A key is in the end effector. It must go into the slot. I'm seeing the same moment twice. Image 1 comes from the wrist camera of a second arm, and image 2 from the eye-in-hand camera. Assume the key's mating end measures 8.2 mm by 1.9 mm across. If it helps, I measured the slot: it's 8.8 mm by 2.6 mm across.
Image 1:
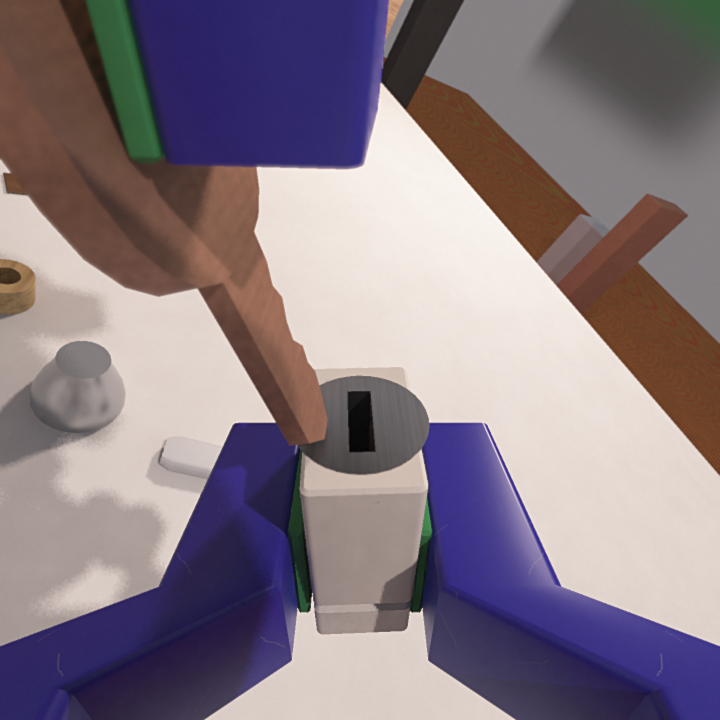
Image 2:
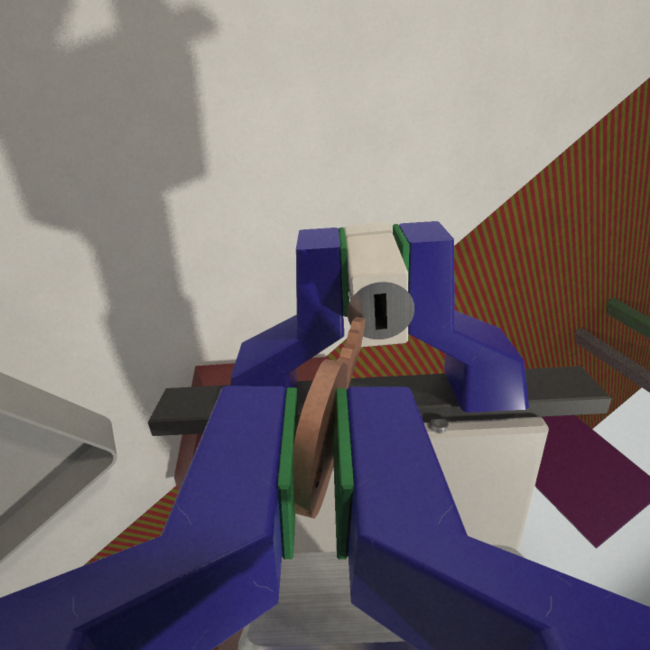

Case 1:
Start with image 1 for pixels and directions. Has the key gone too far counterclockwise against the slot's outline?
No

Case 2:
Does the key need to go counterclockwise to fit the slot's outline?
Yes

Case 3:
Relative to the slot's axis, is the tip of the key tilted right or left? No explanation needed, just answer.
right

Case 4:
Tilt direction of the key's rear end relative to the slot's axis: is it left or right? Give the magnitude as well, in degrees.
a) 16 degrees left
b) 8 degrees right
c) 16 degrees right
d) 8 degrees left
a

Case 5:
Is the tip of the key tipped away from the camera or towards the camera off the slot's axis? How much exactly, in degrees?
away, 2 degrees

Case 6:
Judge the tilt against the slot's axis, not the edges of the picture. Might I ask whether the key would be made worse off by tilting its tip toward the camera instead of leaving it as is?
No

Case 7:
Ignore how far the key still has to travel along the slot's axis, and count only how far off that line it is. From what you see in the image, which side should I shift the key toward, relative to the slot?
The right

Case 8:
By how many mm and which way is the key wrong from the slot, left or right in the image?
4 mm left

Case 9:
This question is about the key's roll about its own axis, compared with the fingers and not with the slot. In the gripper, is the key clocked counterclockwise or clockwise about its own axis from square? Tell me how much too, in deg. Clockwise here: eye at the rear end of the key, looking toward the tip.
counterclockwise, 1 degree

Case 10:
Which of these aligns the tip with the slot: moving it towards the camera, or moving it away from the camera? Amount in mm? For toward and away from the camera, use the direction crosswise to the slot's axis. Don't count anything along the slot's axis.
away, 2 mm

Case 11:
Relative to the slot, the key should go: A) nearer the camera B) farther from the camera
B

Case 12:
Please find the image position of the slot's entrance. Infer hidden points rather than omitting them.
(360, 419)

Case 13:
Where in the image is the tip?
(316, 430)

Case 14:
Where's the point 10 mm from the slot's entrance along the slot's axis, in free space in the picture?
(360, 341)

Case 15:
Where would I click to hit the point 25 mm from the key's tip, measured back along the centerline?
(194, 190)

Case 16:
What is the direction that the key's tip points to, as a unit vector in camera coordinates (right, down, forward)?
[0.27, 0.73, 0.63]

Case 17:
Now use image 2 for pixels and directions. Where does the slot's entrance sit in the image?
(380, 311)

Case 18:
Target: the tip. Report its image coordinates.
(360, 322)

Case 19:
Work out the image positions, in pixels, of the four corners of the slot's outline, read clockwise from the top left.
(373, 294), (386, 292), (387, 328), (375, 329)

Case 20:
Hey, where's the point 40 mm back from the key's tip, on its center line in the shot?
(305, 484)

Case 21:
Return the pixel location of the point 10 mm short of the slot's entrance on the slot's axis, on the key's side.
(387, 338)

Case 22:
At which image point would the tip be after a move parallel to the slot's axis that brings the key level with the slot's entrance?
(360, 321)

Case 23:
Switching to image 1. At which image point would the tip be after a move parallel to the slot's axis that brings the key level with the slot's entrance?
(317, 433)

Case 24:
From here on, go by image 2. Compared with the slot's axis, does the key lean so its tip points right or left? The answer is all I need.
right
